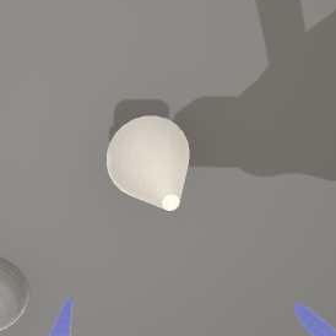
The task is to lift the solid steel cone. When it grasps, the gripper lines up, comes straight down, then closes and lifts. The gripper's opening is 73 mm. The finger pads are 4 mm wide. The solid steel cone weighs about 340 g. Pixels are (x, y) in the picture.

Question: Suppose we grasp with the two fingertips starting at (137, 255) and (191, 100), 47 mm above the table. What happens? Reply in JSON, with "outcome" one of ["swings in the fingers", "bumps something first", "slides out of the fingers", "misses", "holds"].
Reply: {"outcome": "holds"}
